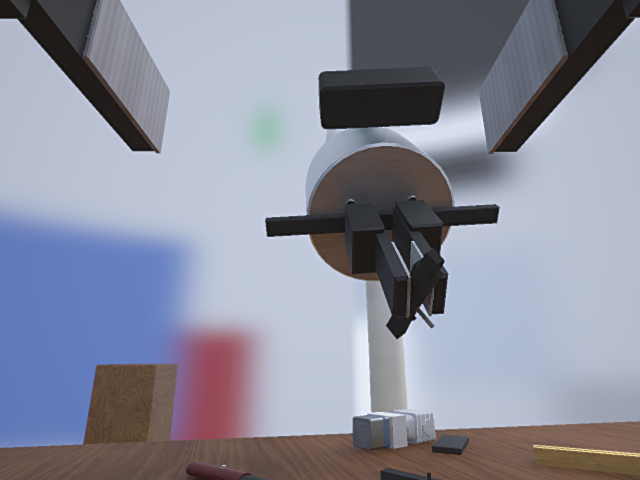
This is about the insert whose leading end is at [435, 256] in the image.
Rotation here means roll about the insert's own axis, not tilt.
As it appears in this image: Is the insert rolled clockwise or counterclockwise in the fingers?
counterclockwise

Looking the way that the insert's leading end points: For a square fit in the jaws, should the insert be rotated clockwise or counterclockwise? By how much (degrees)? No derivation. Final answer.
31 deg counterclockwise

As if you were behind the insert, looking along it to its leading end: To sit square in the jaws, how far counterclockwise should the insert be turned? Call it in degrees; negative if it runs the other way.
31

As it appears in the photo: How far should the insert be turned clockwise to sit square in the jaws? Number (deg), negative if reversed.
31
